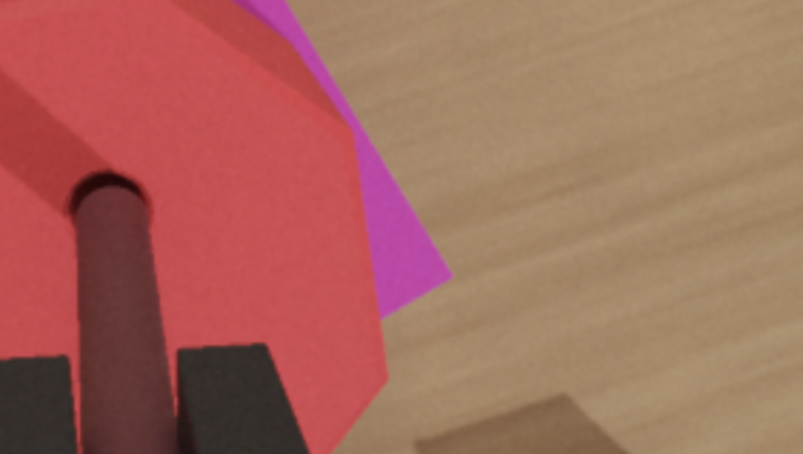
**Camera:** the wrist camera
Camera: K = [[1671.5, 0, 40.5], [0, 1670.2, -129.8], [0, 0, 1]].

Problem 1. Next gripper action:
It's lined up and straight, so guide it straight in.
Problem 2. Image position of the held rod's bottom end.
(112, 221)
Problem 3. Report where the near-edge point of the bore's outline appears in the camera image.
(102, 175)
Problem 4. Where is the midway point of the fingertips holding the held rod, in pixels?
(126, 452)
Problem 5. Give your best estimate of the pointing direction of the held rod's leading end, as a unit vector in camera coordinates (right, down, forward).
[0.01, -0.15, 0.99]
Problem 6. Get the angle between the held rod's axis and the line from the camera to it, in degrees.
21
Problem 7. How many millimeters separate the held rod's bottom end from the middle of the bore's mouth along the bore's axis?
3.2 mm
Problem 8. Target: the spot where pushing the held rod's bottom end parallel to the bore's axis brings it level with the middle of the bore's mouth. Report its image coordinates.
(110, 212)
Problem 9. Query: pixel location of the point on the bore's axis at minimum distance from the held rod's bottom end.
(109, 221)
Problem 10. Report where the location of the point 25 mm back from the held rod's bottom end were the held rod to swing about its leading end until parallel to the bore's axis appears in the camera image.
(125, 304)
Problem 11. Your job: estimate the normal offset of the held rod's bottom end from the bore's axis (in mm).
0.3
